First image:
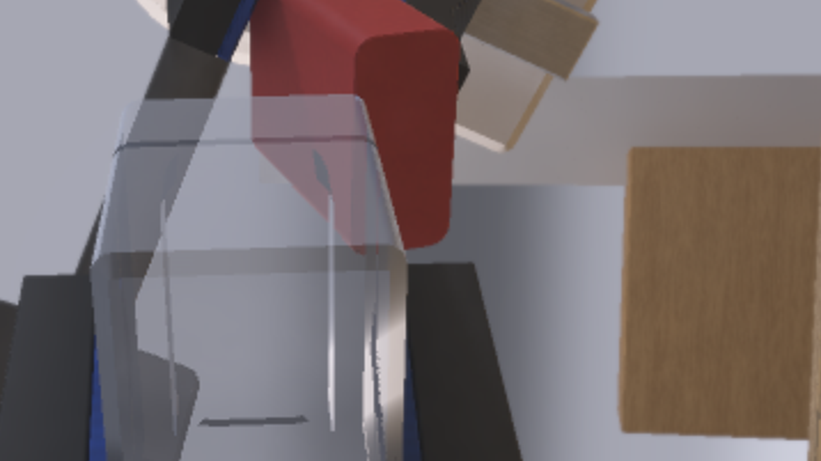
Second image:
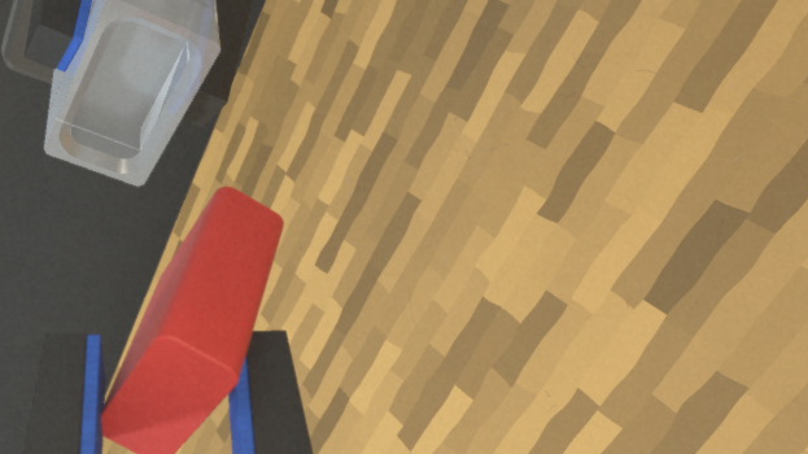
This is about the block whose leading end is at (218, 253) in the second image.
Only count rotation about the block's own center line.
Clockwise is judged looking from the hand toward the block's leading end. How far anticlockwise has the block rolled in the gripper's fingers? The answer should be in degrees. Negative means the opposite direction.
-26

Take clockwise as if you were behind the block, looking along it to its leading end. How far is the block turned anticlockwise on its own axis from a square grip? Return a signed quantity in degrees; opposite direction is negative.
-26

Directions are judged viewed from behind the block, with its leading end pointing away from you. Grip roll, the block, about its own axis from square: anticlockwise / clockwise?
clockwise

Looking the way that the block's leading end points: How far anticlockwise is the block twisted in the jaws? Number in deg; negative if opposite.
-26
